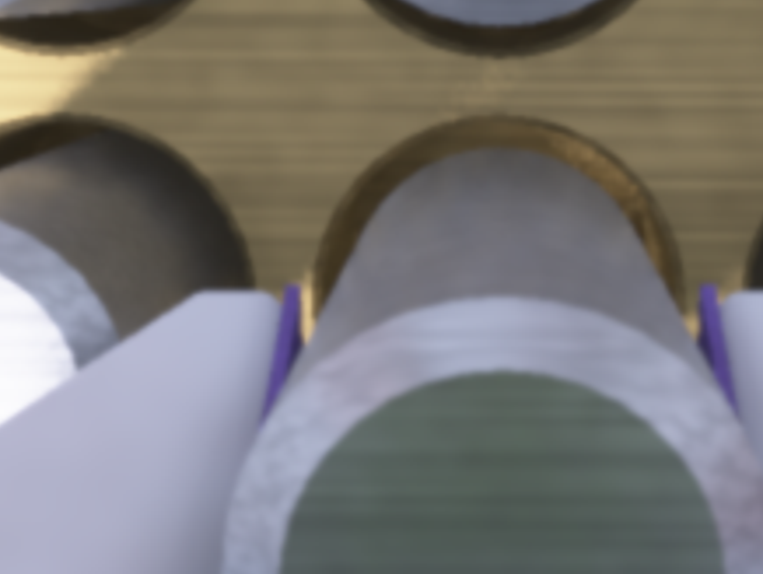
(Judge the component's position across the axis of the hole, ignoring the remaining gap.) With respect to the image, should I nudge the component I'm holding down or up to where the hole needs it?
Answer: down
